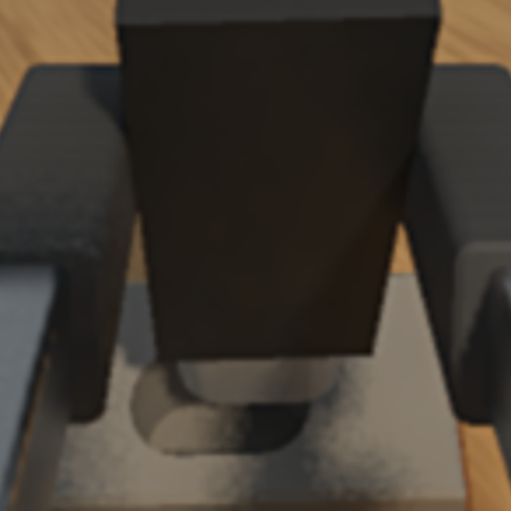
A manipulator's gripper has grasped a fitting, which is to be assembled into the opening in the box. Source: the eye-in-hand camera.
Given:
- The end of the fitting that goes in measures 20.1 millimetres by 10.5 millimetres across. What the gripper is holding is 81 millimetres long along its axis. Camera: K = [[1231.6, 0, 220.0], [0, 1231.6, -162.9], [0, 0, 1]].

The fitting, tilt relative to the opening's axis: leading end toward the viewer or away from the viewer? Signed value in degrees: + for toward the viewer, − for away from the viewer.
-5
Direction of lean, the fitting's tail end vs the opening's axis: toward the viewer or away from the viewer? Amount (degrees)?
toward, 5 degrees
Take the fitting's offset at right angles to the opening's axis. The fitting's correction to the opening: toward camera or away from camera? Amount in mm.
Toward camera, 1 mm.
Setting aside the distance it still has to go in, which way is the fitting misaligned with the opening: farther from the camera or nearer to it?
Farther
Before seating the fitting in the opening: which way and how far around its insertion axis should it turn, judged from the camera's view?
clockwise 2°
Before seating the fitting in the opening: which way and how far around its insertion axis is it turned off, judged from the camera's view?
counterclockwise 2°
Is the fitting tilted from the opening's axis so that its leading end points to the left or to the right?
left
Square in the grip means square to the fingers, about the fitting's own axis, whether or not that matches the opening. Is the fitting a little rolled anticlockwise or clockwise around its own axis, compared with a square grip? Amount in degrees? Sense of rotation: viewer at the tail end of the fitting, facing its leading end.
anticlockwise, 2 degrees
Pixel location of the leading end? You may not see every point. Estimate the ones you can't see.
[260, 360]
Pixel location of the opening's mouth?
[220, 400]
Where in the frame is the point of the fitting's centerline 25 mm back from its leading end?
[263, 272]
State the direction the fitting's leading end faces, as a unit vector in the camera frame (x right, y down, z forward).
[0.01, 0.69, 0.72]
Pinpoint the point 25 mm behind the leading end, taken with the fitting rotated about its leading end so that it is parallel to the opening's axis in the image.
[245, 256]
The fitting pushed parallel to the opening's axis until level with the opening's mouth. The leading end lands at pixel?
[264, 384]
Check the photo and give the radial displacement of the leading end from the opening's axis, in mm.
6 mm
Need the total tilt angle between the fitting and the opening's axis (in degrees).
6 degrees
